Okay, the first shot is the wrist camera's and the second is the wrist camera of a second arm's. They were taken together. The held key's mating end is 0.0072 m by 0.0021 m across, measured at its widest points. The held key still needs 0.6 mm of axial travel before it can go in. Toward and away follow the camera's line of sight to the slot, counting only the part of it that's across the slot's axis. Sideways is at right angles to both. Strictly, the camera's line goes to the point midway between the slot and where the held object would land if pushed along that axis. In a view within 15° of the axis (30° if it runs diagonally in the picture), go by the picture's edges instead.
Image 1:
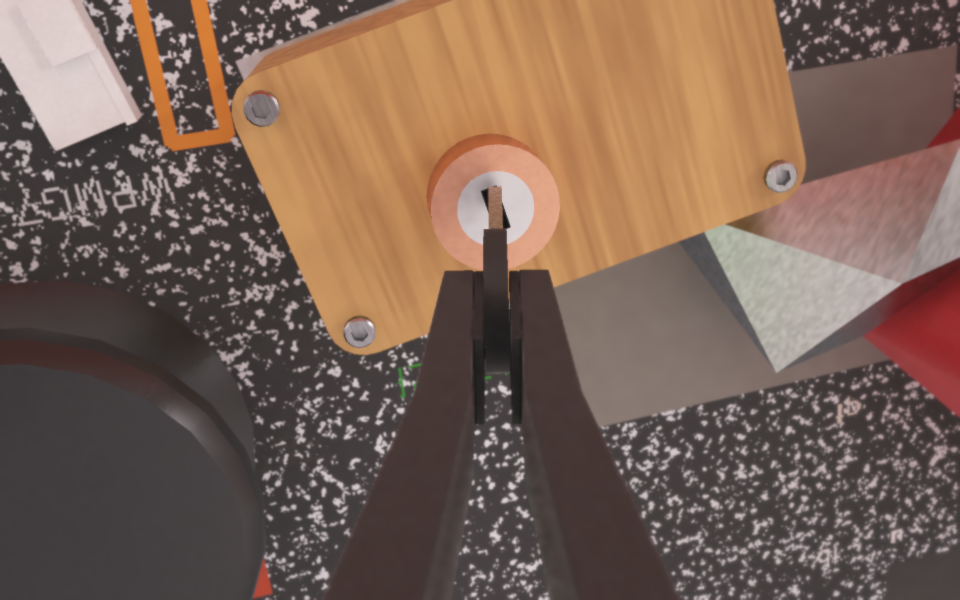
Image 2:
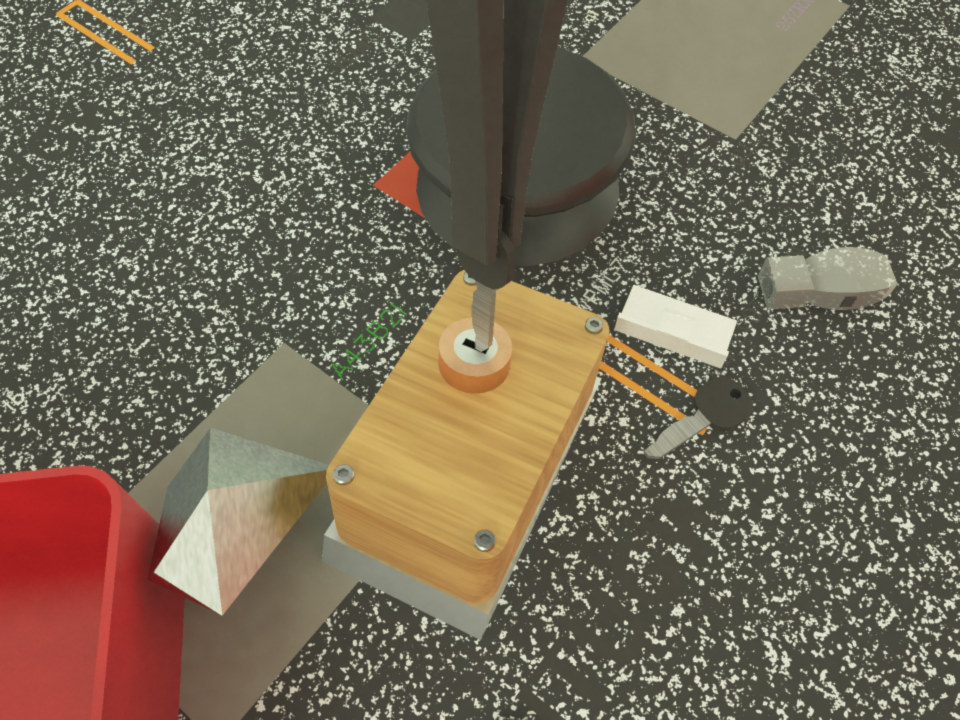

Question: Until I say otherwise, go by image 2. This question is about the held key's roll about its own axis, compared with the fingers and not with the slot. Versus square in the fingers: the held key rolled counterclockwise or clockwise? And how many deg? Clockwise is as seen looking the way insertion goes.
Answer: Counterclockwise, 0.8°

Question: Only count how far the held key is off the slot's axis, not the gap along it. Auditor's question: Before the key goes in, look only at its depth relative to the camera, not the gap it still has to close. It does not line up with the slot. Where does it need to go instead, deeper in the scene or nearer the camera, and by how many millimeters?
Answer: Deeper in the scene, 1 mm

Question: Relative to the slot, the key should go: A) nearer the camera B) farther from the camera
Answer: B

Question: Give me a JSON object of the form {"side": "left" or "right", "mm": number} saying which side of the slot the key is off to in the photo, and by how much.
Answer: {"side": "right", "mm": 2}

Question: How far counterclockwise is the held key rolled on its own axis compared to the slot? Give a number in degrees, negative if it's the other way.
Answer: -16.7

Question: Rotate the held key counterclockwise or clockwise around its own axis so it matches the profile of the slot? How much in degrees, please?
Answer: Counterclockwise, 16.7°

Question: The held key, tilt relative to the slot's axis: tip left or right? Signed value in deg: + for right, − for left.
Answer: 1.3

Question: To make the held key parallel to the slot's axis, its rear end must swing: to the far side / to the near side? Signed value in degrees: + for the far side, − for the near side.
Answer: -11.3
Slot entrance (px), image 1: [495, 209]
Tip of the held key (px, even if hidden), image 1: [495, 199]
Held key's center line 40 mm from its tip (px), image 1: [497, 321]
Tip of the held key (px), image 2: [480, 348]
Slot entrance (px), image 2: [475, 346]
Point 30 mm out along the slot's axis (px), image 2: [480, 280]
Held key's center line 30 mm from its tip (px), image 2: [485, 267]
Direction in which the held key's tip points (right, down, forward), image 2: [-0.04, 0.74, 0.68]
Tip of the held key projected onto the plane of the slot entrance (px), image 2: [480, 349]
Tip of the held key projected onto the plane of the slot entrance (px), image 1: [495, 198]

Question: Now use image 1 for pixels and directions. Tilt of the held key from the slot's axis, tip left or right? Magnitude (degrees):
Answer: Right, 10.7°

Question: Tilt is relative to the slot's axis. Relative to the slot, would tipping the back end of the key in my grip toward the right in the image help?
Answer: Yes

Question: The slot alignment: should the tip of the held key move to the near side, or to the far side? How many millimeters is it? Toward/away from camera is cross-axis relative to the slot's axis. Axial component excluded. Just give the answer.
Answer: Far side, 2 mm
